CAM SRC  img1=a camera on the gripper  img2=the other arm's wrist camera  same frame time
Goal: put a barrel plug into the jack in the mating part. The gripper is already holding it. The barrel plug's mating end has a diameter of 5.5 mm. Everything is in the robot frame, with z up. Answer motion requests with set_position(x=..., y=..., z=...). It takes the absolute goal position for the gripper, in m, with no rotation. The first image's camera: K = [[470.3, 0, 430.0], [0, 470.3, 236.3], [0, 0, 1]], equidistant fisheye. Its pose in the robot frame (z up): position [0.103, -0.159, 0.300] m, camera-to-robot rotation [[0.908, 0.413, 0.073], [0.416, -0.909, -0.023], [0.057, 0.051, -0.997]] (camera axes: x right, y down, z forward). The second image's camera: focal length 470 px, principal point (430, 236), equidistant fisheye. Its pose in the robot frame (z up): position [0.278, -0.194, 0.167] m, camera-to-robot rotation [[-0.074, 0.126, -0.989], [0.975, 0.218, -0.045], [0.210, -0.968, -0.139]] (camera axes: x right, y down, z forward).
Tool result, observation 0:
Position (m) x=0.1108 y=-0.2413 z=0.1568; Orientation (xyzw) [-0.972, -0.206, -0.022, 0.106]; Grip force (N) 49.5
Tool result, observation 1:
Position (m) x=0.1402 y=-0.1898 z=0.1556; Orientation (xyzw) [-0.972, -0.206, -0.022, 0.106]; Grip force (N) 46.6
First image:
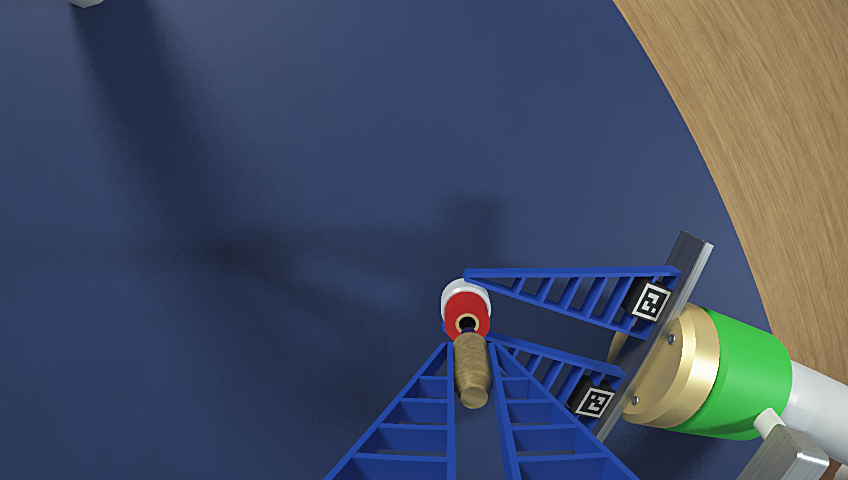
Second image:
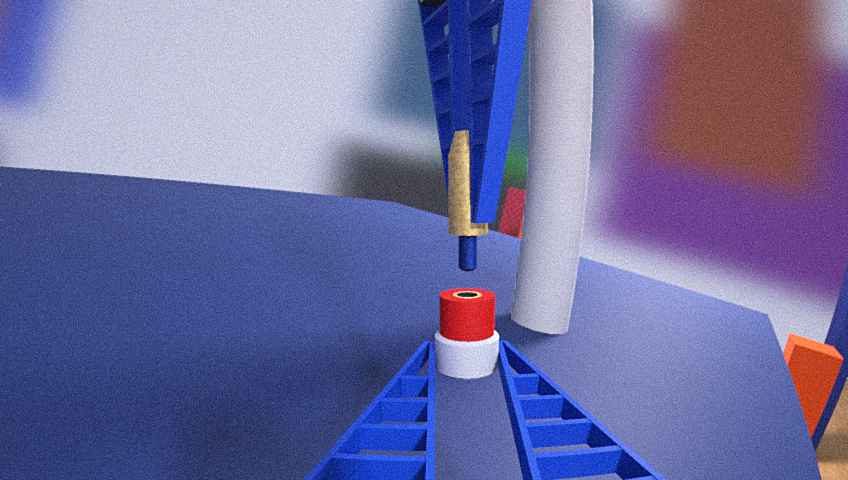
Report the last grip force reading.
46.6 N

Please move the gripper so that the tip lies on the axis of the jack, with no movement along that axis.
set_position(x=0.1402, y=-0.1898, z=0.1556)

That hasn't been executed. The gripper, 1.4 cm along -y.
set_position(x=0.1402, y=-0.2038, z=0.1556)
